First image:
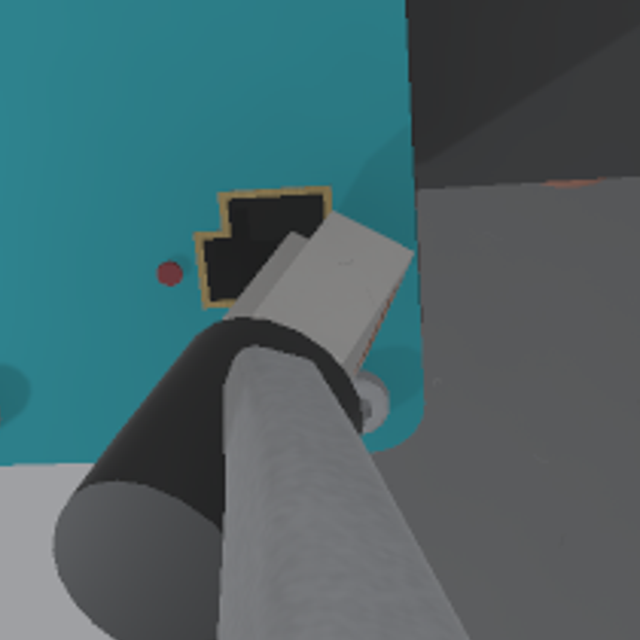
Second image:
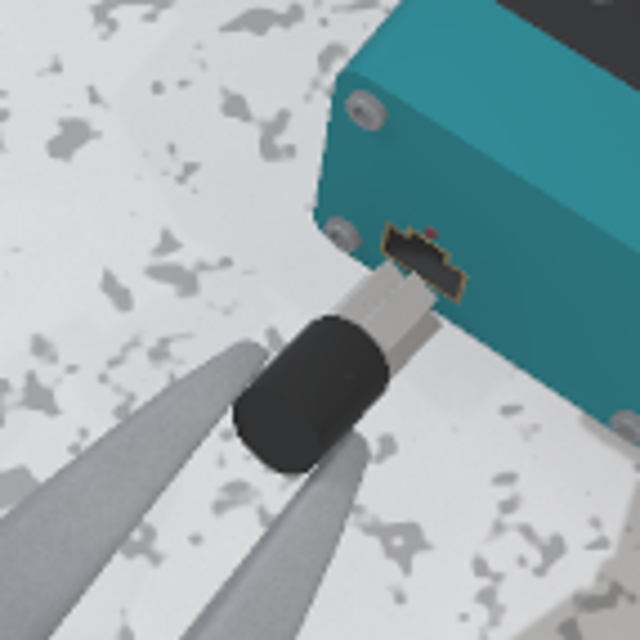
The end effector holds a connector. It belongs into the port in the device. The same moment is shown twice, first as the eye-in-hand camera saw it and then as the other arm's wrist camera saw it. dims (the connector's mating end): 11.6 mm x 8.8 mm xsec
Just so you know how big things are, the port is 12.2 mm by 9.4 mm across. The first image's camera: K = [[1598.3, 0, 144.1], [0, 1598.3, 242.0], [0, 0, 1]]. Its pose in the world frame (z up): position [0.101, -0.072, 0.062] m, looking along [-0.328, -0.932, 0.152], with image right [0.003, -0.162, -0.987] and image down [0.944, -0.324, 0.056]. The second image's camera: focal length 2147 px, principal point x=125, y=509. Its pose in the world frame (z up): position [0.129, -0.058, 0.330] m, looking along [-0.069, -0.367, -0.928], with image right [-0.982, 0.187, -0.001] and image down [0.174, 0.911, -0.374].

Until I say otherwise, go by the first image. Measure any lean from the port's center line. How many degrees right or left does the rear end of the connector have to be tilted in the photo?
20° right.
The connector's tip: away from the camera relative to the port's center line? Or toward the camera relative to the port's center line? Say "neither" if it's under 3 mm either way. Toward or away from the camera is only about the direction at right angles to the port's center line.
neither
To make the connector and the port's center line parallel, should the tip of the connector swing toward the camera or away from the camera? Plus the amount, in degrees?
away, 1°
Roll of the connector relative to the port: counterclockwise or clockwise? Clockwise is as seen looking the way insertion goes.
clockwise
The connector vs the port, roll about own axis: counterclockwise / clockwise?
clockwise
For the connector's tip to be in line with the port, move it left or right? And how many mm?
left, 5.0 mm
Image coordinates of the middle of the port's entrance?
x=281, y=266
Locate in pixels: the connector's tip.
x=348, y=288
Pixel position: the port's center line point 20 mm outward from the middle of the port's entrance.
x=272, y=421
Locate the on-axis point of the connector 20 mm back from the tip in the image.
x=241, y=444
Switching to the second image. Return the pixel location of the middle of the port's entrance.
x=423, y=263
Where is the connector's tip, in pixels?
x=402, y=300
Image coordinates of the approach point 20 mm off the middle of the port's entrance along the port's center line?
x=337, y=368
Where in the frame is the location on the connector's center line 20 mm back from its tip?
x=328, y=377
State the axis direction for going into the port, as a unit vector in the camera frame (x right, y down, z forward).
[0.61, -0.73, 0.29]
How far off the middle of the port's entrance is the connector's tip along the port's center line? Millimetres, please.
3.9 mm
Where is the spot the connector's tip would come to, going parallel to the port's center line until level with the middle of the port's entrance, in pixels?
x=418, y=281
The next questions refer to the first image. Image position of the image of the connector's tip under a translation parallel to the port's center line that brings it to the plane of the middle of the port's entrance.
x=348, y=262
